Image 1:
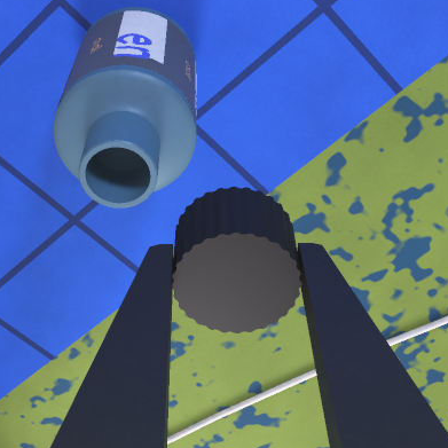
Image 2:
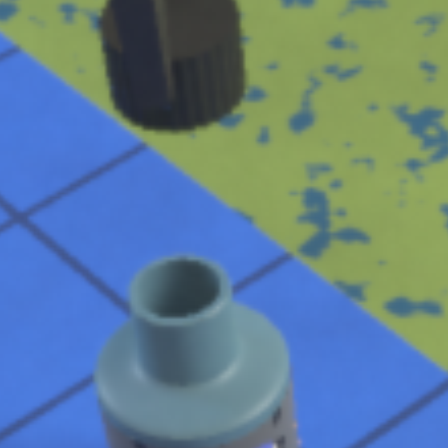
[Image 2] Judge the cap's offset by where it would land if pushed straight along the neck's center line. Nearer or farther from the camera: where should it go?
nearer
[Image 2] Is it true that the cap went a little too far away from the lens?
Yes
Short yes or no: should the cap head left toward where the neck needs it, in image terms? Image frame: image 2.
Yes
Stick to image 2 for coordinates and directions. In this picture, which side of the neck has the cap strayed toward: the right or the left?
It has strayed toward the right.
